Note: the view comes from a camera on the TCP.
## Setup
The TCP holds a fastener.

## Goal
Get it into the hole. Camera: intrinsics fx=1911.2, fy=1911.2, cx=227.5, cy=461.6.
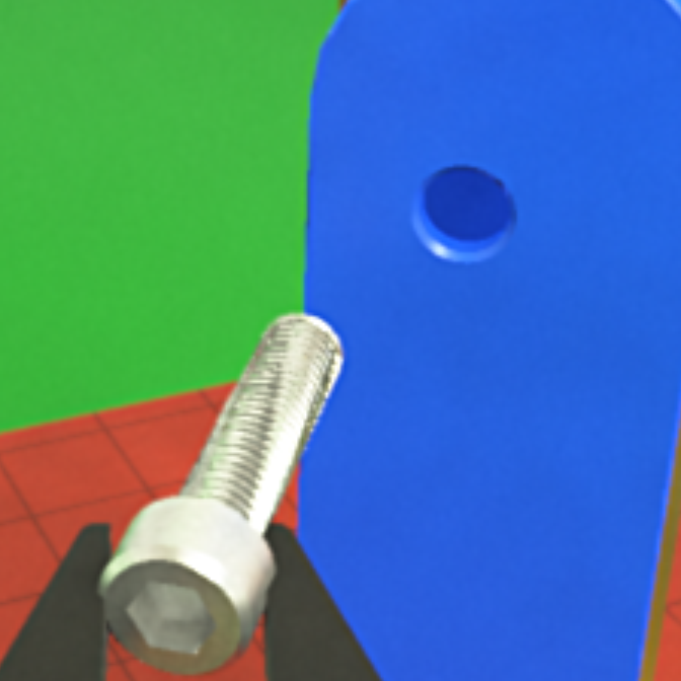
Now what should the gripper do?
Move the fastener 9.6 mm to the right and 11.9 mm toward the viewer. Then push it straight in.
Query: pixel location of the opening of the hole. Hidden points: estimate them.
(463, 214)
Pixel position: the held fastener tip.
(302, 349)
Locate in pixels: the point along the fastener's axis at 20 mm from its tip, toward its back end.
(247, 463)
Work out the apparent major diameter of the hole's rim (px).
91
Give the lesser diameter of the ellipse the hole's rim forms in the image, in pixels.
82
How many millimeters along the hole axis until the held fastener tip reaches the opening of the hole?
14.1 mm
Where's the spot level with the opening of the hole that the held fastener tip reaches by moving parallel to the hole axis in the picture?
(332, 281)
